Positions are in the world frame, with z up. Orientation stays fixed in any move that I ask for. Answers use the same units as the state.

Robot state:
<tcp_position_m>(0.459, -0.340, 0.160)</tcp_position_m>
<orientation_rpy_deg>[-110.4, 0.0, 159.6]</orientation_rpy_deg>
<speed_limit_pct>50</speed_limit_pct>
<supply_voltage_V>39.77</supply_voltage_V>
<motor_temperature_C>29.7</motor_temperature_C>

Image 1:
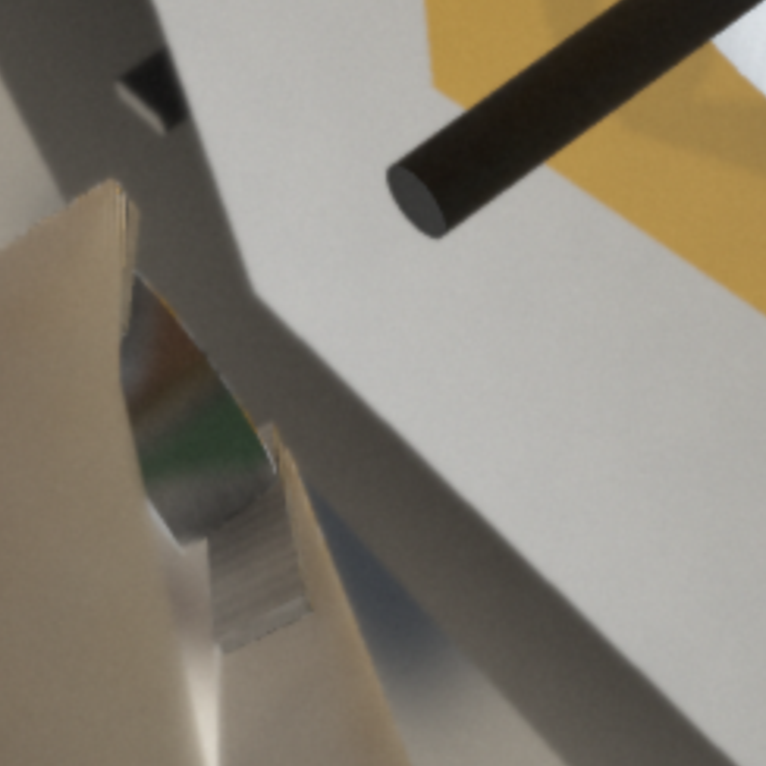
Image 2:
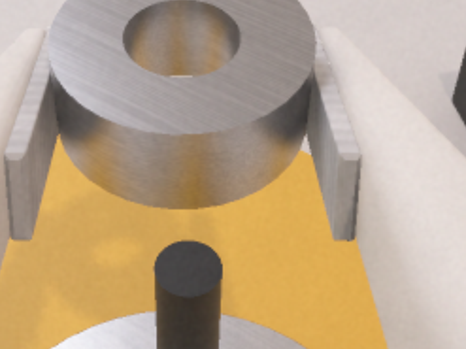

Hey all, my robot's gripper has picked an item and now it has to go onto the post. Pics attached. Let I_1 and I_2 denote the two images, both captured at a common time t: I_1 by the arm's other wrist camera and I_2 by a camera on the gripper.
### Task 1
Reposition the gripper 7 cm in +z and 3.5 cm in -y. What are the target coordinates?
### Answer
(0.459, -0.375, 0.230)
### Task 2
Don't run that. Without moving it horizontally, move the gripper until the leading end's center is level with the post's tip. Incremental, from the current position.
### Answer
(0.000, 0.000, -0.030)
